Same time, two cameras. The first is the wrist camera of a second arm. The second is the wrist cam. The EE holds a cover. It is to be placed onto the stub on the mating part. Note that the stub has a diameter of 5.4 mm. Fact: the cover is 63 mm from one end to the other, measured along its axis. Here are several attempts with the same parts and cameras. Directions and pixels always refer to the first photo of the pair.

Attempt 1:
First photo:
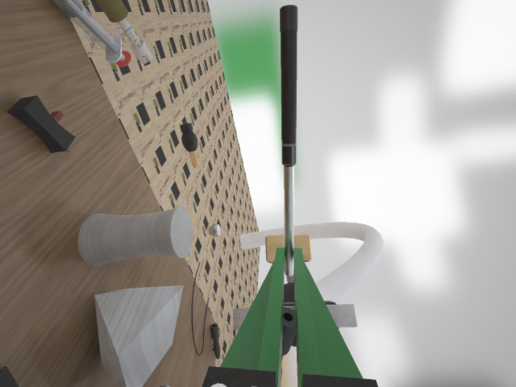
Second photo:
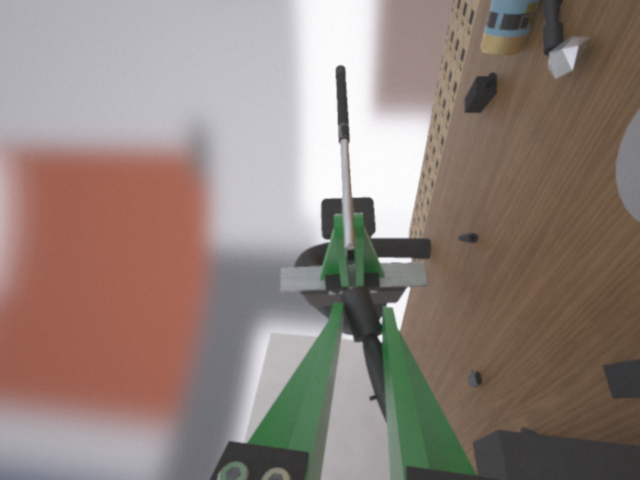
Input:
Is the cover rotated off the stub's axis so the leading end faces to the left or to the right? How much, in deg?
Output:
right, 15°

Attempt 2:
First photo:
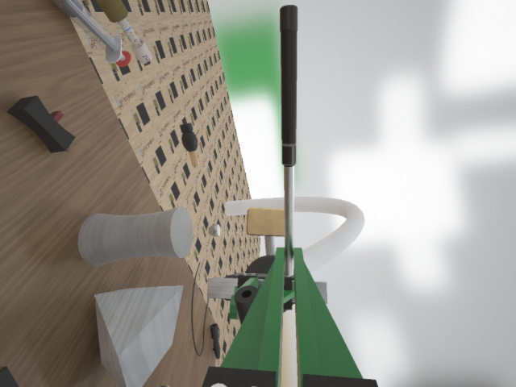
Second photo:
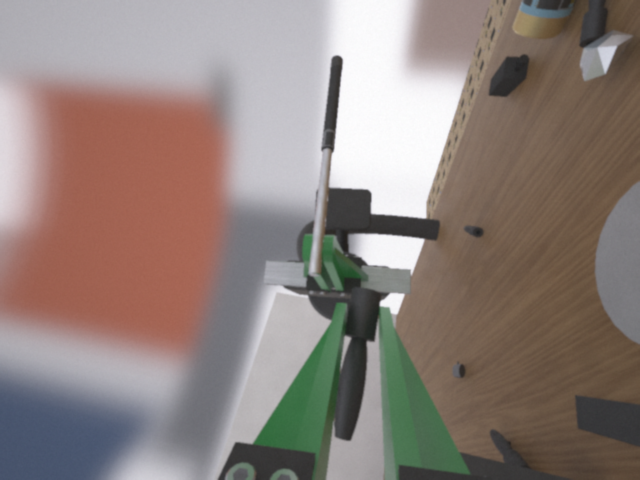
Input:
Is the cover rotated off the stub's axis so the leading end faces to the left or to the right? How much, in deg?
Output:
left, 7°
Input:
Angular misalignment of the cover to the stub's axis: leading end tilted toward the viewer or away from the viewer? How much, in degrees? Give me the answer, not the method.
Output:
away, 1°

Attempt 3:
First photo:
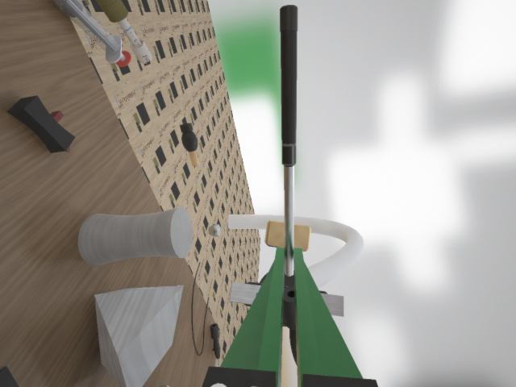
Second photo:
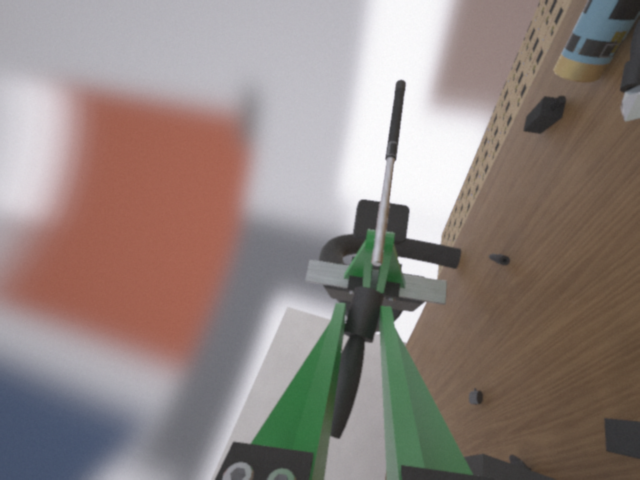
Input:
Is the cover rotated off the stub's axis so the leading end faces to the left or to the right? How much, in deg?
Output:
left, 6°
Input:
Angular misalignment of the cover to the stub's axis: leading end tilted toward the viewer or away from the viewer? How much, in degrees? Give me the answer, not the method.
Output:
0°

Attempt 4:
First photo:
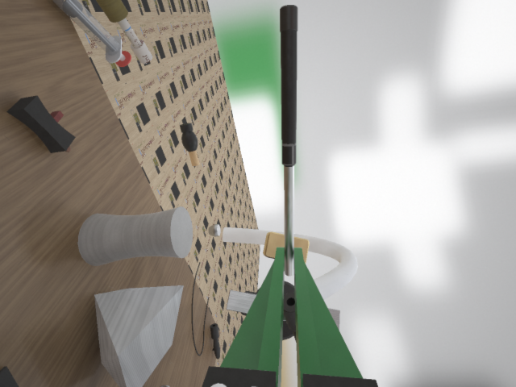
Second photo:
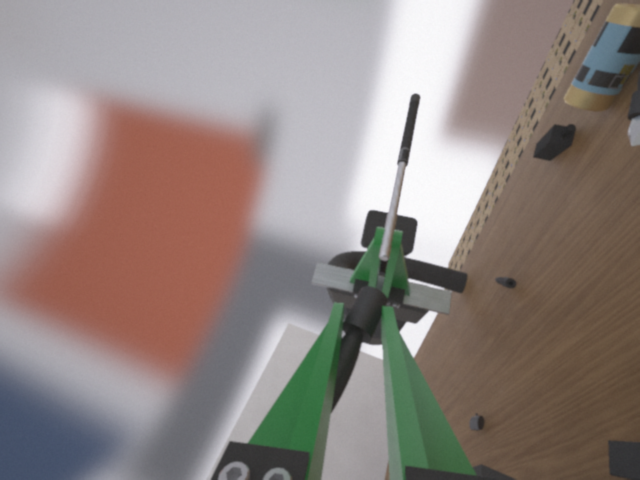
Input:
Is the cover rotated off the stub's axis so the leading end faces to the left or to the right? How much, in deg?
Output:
left, 12°
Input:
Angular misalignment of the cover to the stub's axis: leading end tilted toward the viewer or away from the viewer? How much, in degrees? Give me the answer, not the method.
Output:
toward, 12°

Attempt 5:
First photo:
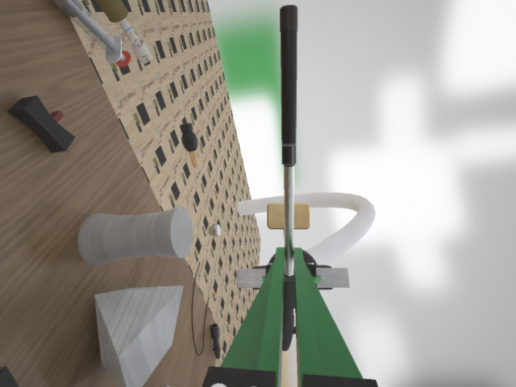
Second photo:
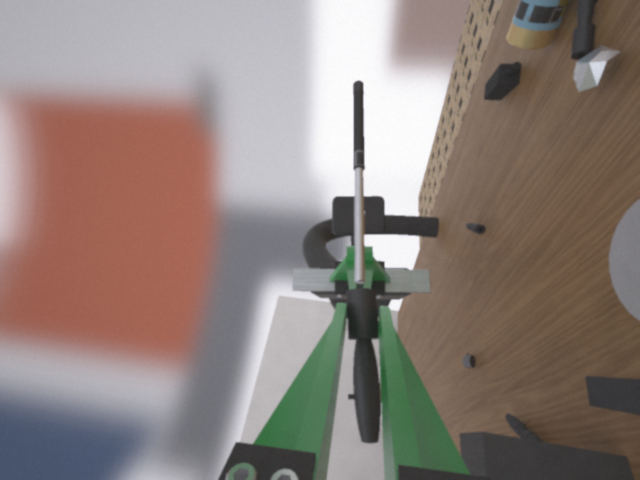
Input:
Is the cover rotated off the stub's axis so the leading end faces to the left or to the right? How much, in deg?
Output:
right, 3°
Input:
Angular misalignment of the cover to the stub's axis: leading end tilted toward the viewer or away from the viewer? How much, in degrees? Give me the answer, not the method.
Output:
away, 1°
